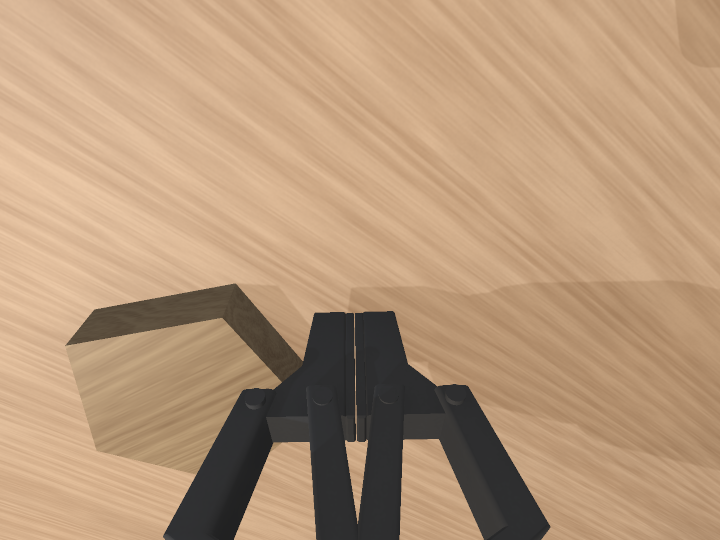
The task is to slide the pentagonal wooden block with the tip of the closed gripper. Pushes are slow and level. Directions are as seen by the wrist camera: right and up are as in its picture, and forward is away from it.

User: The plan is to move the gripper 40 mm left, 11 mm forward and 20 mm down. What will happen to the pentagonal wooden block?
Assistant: It slides along with almost no turn.
